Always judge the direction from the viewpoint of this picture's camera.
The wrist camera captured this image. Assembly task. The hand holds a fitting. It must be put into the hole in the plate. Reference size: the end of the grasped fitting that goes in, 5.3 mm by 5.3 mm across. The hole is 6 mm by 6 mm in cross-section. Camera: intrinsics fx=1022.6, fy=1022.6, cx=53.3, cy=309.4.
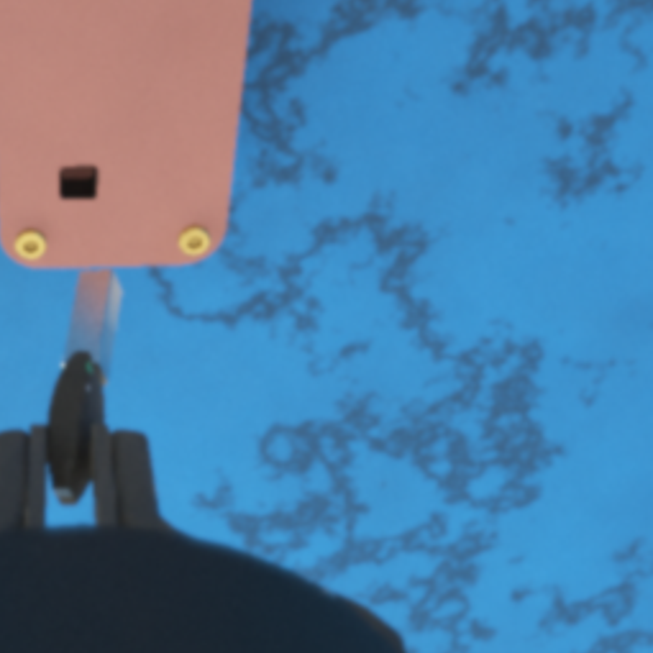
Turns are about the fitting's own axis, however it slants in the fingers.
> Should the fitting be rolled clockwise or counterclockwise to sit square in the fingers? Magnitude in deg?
clockwise, 18°
